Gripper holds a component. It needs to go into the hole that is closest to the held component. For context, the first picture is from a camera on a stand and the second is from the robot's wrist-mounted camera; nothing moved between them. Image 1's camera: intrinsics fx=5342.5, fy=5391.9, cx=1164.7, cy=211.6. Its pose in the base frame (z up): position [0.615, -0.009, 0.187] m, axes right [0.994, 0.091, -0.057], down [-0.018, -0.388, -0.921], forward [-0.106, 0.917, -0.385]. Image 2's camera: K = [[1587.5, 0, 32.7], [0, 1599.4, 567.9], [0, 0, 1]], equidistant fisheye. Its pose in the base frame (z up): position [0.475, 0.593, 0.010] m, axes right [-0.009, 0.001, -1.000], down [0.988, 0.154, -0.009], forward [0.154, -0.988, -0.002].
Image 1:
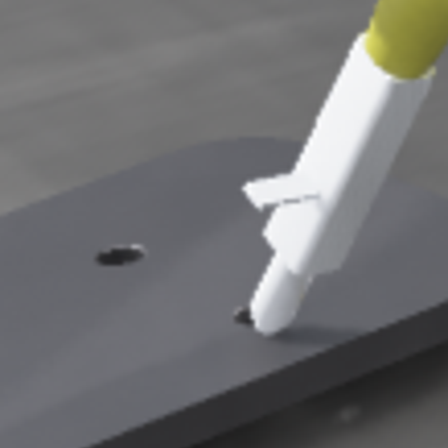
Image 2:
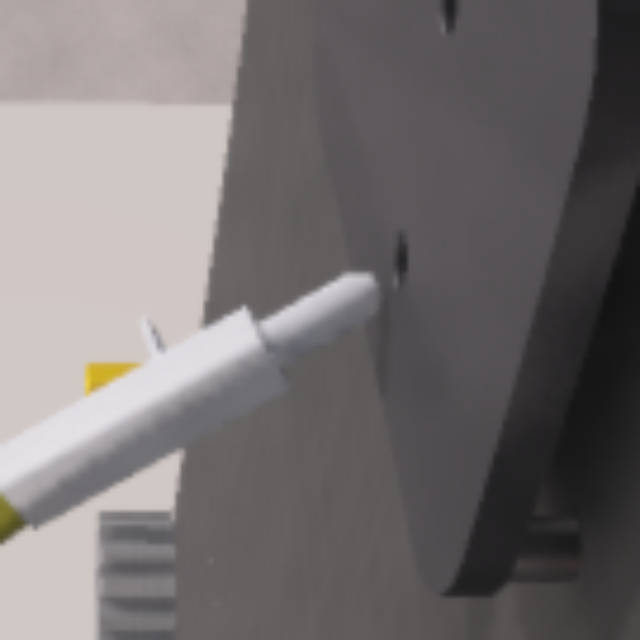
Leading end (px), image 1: (265, 325)
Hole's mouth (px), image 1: (258, 313)
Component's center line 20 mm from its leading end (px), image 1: (336, 180)
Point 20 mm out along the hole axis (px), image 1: (232, 124)
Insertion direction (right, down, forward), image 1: [0.06, 0.92, 0.38]
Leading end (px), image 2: (377, 286)
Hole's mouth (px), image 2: (399, 260)
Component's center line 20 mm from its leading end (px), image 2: (174, 399)
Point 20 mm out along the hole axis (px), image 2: (156, 253)
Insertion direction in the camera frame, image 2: [1.00, 0.01, 0.00]
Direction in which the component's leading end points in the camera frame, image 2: [0.84, -0.46, -0.28]
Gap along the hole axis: 0.8 mm
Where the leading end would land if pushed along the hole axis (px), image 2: (386, 286)
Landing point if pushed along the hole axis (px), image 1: (266, 332)

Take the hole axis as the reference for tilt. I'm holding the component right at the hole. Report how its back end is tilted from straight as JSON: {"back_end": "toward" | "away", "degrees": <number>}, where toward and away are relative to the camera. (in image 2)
{"back_end": "away", "degrees": 12}

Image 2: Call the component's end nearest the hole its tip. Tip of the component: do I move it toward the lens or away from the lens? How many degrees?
Away from the lens, 12°

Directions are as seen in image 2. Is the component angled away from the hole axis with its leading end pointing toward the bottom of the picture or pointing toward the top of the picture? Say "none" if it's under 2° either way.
Up

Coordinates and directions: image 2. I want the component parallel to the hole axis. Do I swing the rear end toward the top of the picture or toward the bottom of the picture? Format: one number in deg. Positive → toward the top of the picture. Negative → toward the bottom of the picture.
31

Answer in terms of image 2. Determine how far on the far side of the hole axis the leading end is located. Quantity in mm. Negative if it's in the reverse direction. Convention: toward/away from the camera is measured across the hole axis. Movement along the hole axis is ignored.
4.6

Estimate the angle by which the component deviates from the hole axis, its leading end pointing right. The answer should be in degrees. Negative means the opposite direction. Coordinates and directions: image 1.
-25

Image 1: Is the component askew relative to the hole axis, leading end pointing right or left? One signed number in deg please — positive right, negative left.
-25
